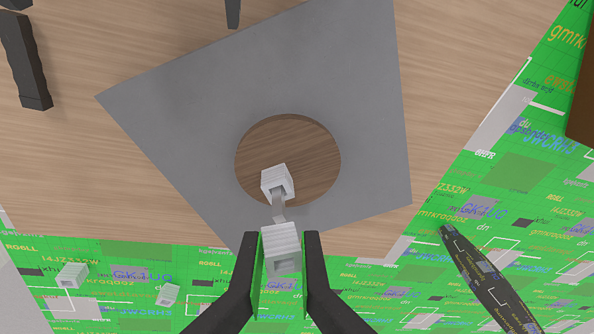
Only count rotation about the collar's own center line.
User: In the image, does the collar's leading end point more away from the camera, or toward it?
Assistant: Away
